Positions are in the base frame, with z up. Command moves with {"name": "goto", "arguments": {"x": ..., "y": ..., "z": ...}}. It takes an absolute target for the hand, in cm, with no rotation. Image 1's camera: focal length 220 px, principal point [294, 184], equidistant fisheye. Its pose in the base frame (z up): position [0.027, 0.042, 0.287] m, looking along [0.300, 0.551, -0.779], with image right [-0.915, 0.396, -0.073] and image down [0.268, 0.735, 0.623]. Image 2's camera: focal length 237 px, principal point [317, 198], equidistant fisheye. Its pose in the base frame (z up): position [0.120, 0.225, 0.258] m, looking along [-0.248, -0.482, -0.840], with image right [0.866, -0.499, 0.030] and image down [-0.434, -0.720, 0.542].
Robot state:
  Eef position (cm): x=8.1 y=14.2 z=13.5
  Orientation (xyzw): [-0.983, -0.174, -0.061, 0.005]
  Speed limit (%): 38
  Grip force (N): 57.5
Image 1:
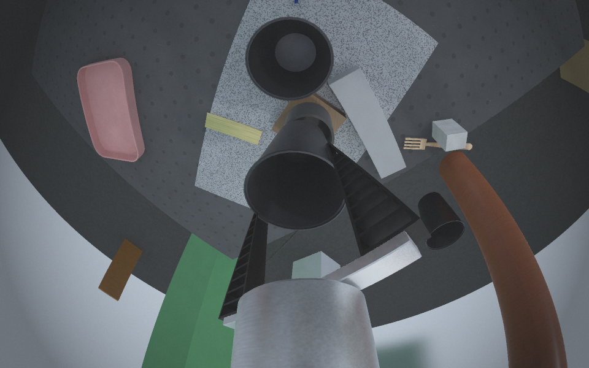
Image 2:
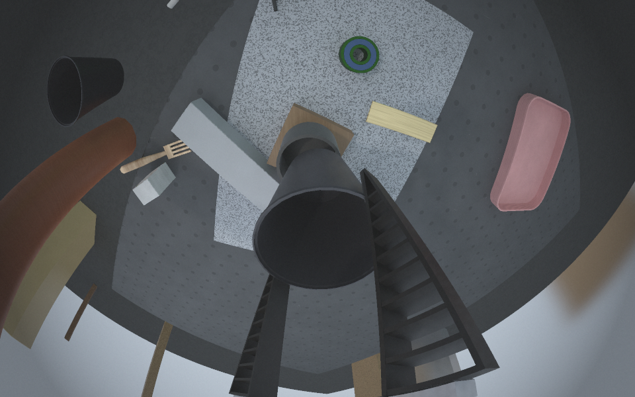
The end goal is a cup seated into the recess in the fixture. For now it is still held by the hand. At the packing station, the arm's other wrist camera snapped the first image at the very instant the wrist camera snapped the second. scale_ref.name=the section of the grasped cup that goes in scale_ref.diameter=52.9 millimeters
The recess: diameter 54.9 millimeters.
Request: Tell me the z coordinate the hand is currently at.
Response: 13.5 cm
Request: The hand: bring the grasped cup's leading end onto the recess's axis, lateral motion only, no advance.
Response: {"name": "goto", "arguments": {"x": 7.6, "y": 14.8, "z": 13.5}}
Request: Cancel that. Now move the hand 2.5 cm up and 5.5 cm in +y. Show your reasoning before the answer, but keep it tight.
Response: Now at x=8.1 y=14.2 z=13.5
Move by x=0.0 y=5.5 z=2.5
x: 8.1 + 0.0 = 8.1
y: 14.2 + 5.5 = 19.7
z: 13.5 + 2.5 = 16.0
Answer: {"name": "goto", "arguments": {"x": 8.1, "y": 19.7, "z": 16.0}}
